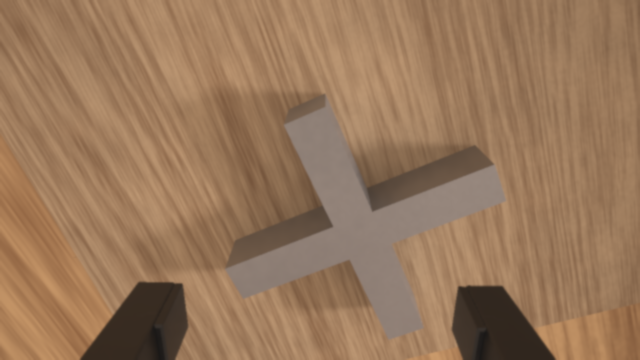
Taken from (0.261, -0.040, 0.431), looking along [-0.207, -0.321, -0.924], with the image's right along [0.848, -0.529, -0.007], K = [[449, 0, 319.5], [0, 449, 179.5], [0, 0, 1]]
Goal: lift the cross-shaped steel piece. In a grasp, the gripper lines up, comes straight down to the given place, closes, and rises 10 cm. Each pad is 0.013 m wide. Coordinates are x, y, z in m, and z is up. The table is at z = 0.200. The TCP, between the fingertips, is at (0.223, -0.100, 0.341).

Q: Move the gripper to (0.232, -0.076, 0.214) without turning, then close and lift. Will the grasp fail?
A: Yes
